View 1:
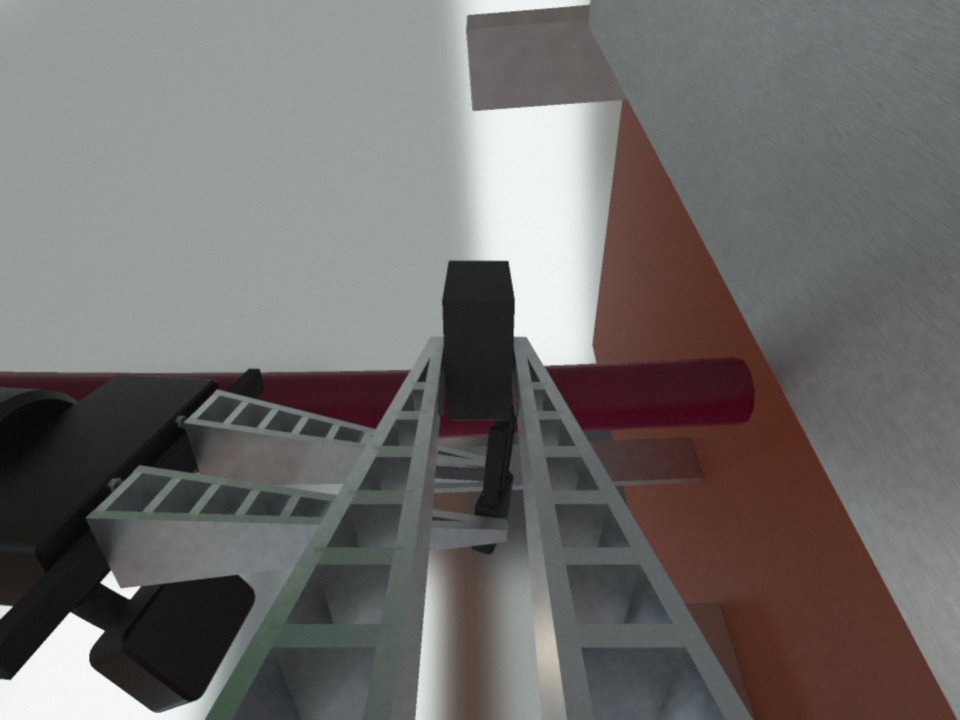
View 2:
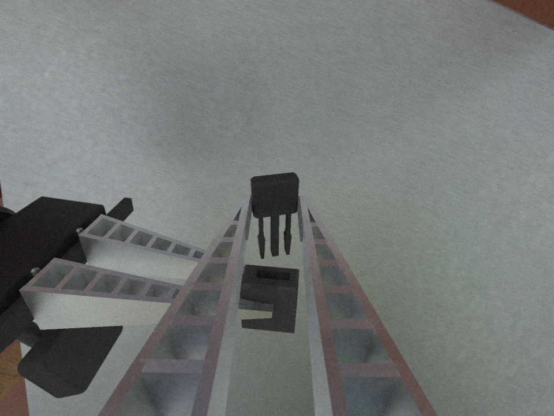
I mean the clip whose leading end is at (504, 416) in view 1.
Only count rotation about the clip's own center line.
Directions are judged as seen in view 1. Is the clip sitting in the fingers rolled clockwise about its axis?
Yes

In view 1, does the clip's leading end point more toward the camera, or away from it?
Toward

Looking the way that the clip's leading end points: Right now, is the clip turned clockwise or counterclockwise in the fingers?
Counterclockwise

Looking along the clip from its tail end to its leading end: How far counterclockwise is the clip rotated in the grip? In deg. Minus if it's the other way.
13

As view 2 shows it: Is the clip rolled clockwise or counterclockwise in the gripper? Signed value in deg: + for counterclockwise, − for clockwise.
13
